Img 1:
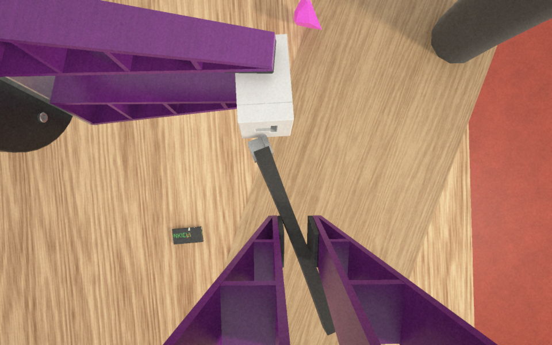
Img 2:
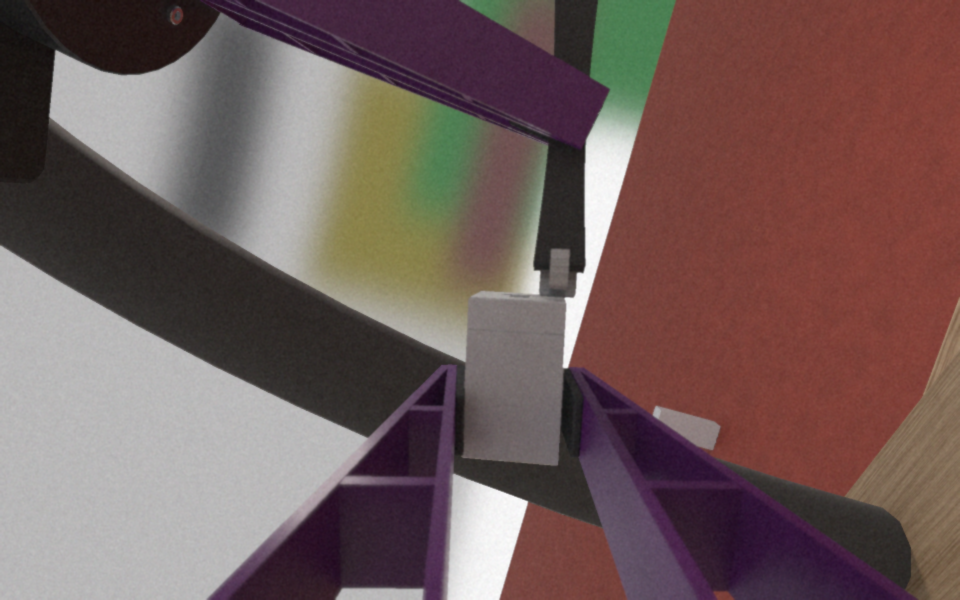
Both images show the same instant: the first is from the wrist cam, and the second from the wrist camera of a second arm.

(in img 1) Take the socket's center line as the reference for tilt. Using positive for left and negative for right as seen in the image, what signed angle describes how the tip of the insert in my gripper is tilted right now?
18°
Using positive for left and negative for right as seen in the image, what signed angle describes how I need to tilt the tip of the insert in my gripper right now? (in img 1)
-18°
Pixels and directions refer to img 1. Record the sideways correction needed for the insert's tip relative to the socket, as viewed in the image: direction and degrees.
Right, 18°
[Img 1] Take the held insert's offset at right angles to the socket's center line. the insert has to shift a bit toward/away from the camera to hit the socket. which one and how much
toward, 8 mm
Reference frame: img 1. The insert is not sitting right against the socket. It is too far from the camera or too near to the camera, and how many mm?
Too far from the camera, by 8 mm.
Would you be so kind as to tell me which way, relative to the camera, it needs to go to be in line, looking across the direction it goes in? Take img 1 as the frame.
Toward the camera
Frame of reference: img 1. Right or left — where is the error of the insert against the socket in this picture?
Left
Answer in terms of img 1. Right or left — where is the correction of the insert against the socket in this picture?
Right
